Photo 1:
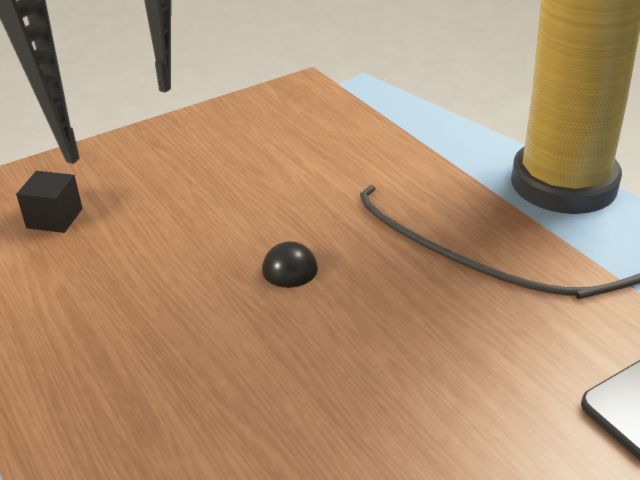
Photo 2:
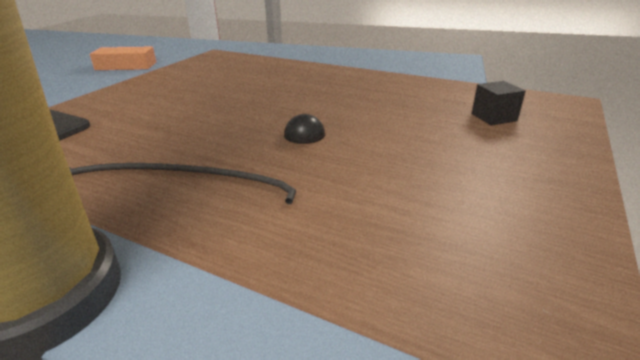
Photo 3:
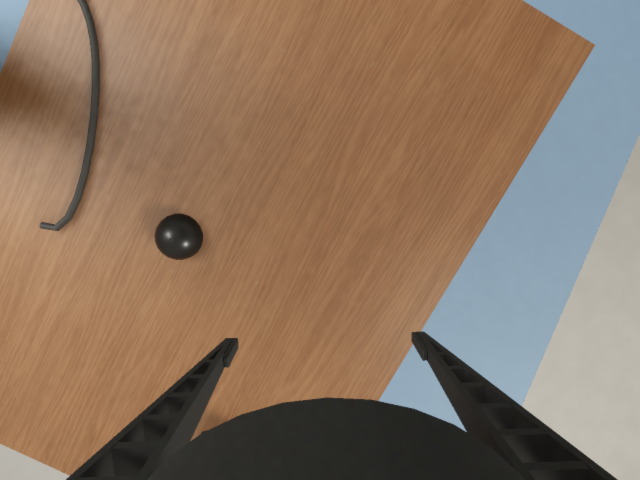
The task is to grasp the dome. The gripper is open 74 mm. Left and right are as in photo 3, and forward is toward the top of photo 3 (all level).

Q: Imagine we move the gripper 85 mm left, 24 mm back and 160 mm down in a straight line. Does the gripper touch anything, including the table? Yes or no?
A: No
